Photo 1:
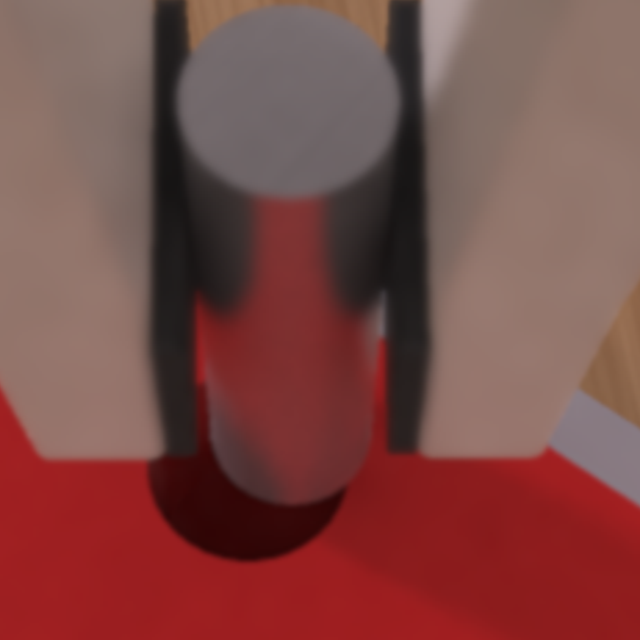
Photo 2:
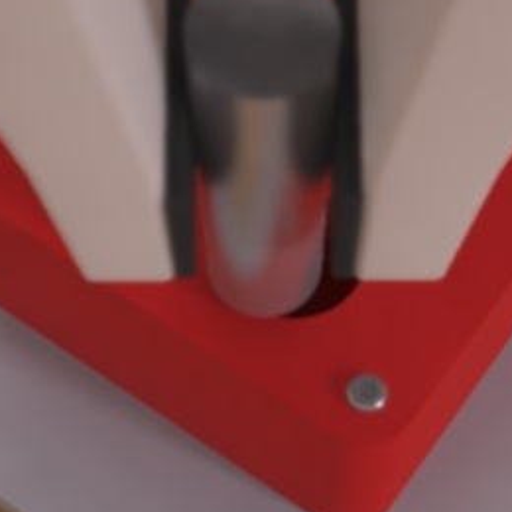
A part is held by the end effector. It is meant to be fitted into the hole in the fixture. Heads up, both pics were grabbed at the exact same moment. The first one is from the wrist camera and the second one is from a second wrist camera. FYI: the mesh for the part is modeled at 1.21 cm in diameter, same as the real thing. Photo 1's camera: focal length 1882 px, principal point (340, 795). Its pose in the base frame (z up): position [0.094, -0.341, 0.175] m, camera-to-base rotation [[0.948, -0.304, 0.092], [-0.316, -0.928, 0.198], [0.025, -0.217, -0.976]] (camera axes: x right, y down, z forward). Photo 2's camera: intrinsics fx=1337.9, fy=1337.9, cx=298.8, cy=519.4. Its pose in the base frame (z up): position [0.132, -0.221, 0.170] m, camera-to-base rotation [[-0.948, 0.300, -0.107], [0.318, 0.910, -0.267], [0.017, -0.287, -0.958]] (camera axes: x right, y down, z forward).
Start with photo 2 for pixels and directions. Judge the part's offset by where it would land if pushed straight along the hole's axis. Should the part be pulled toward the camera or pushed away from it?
pushed
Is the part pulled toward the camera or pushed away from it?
pulled
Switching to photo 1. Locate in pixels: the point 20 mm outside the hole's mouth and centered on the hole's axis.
(241, 348)
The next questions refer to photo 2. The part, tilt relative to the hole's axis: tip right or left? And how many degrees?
0 degrees
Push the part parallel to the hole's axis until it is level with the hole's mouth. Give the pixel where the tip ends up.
(264, 271)
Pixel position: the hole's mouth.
(294, 253)
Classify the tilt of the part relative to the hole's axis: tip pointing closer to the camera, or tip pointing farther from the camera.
Farther
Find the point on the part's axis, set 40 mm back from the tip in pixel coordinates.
(262, 39)
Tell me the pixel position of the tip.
(264, 264)
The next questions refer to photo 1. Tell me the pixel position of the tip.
(291, 430)
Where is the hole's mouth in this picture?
(248, 465)
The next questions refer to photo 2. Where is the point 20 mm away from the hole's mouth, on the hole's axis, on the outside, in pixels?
(297, 151)
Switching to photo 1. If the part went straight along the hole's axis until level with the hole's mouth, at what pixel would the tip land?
(291, 438)
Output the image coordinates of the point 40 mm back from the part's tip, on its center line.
(288, 111)
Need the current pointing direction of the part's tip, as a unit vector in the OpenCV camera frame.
[-0.02, 0.25, 0.97]
